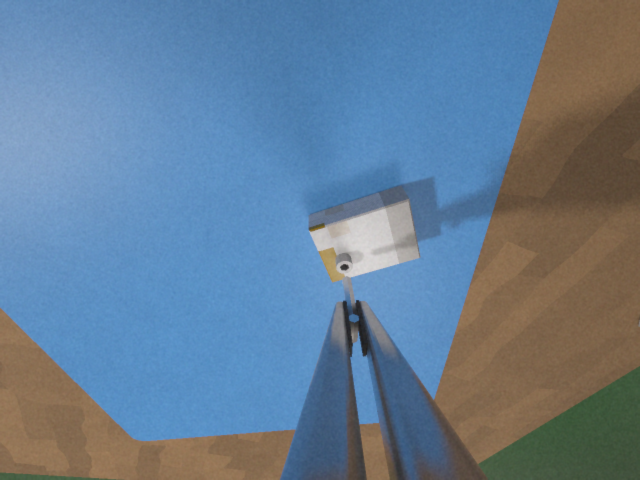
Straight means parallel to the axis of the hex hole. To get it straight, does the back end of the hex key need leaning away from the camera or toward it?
Away from the camera
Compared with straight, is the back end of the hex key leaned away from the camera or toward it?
Toward the camera
